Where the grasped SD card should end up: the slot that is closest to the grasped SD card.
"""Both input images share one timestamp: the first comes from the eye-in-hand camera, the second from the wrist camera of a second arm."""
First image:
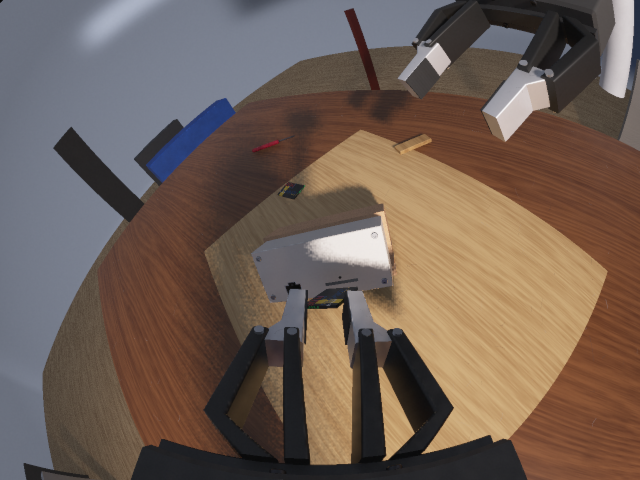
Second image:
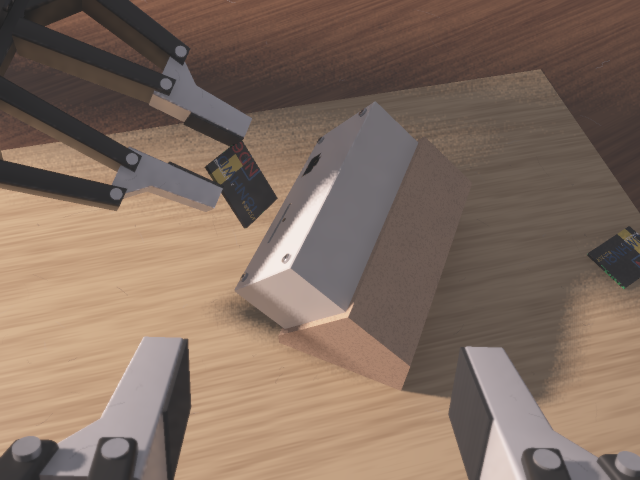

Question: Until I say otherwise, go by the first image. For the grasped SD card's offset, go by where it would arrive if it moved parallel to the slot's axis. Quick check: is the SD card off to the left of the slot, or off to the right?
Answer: It's off to the right.
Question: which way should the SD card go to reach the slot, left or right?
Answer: left
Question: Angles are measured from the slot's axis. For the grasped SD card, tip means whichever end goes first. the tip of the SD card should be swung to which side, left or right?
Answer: left
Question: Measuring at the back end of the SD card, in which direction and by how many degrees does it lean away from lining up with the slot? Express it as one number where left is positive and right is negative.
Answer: +18°
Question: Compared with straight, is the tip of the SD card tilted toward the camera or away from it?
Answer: The tip is tilted 3° away from the camera.
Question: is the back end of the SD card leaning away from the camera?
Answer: no
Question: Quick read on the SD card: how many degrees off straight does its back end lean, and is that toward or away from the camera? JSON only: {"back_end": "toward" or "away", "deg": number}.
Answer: {"back_end": "toward", "deg": 3}
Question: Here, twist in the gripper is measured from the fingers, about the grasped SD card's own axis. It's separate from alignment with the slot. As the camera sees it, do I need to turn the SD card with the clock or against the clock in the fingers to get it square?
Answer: with
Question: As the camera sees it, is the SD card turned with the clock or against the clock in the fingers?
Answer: against
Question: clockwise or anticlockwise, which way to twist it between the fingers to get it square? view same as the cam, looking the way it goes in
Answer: clockwise
